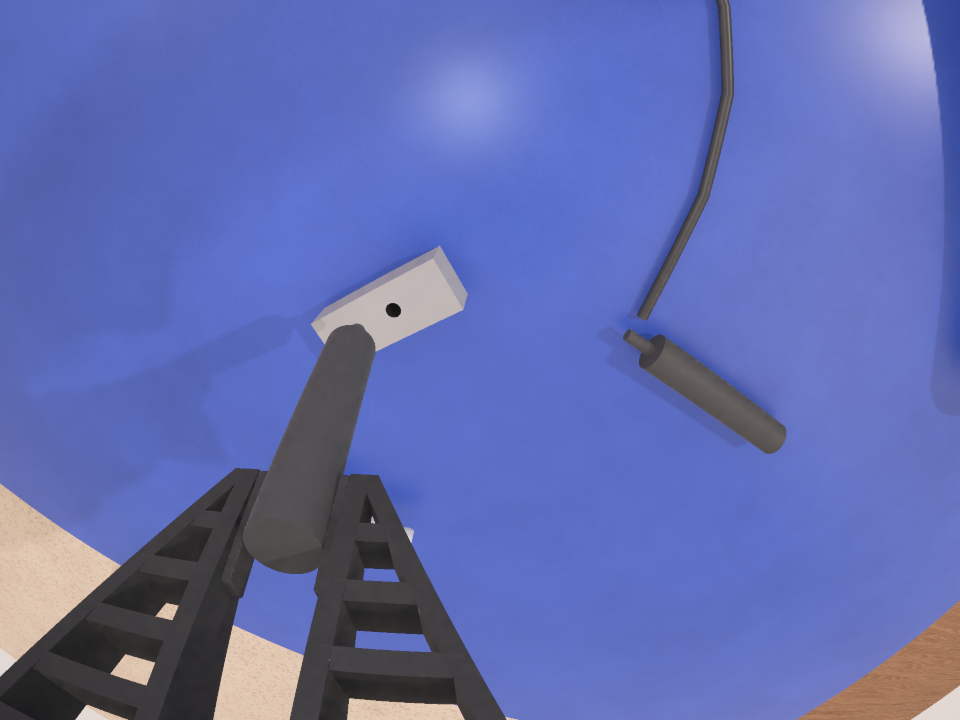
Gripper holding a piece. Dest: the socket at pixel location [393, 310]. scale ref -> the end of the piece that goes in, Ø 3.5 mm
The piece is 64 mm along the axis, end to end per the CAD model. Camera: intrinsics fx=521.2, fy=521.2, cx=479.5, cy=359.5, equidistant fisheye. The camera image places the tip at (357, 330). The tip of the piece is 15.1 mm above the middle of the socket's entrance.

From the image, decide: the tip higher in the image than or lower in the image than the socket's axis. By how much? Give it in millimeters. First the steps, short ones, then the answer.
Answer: Tip at (357, 330), socket at (393, 310)
Gap along the axis ≈ 15.1 mm
Pushed straight in, it lands at (374, 304)
Its miss has a component of 5.5 px toward the top of the picture
Scale that way ≈ 3.69 px/mm
Offset = 5.5 / 3.69 = 1.5 mm
=> Higher, 1.5 mm
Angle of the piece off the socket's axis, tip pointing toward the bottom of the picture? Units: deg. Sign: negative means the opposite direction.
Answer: 1
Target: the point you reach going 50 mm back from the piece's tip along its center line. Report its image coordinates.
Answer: (305, 477)
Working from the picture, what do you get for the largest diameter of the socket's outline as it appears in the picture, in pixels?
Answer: 16 px
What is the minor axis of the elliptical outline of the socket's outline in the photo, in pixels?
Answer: 14 px
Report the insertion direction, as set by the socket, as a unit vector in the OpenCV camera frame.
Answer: [0.08, -0.48, 0.87]
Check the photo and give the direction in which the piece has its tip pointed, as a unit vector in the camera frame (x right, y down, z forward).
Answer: [-0.05, -0.47, 0.88]
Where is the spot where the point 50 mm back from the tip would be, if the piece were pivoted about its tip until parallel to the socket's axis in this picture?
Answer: (267, 476)
